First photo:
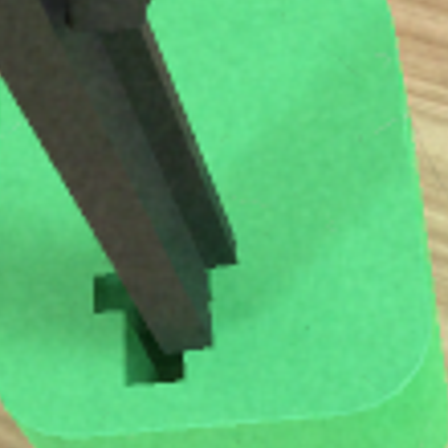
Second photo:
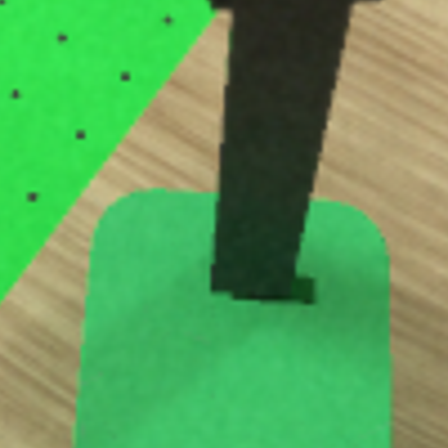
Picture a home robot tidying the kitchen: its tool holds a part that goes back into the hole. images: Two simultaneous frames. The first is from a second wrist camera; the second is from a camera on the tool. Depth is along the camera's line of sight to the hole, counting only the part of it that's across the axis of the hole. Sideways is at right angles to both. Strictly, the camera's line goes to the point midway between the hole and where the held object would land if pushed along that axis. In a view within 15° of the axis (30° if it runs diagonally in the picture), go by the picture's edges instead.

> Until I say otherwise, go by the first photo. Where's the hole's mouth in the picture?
(153, 325)
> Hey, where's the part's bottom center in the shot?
(184, 295)
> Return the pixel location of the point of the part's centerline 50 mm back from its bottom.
(92, 115)
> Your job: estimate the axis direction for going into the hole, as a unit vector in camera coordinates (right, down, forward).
[0.26, 0.57, 0.78]
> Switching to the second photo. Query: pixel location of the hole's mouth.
(274, 262)
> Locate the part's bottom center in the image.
(249, 259)
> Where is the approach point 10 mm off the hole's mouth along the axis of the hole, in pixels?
(280, 243)
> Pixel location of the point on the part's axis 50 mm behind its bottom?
(271, 102)
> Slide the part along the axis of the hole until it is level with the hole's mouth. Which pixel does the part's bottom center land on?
(247, 267)
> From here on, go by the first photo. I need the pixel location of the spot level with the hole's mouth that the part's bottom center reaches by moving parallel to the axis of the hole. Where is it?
(191, 311)
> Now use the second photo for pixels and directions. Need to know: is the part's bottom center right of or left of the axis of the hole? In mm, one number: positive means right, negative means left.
-4
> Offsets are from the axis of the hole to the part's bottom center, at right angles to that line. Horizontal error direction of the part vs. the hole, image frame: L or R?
L
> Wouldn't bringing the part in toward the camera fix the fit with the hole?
No
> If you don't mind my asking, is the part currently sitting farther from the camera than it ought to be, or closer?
closer
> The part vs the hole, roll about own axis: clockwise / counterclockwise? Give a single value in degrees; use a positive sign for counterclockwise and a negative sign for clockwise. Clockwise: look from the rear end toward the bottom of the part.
2
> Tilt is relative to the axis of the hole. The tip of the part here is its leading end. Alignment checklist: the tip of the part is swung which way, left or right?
right
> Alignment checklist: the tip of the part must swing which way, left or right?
left
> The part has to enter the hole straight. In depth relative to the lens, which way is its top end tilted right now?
Away from the lens
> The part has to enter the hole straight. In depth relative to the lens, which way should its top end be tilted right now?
Toward the lens
